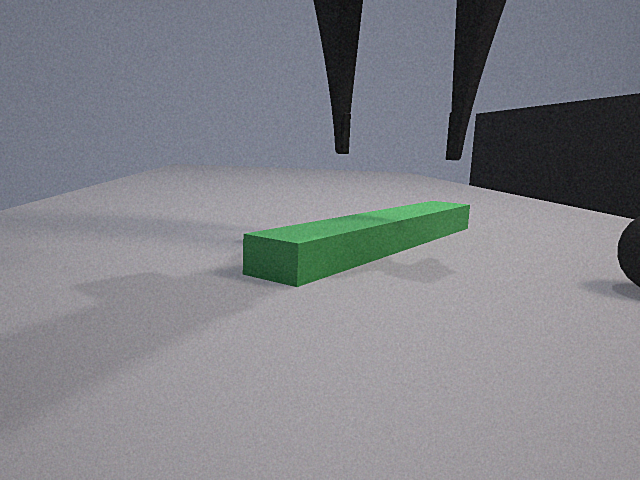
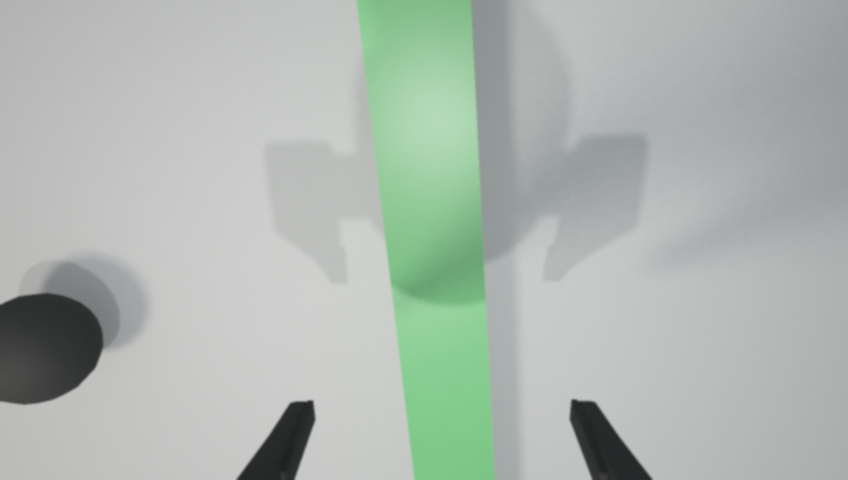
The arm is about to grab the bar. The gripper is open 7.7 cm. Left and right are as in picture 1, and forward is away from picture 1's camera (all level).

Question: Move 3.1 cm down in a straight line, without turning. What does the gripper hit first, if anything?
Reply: Nothing
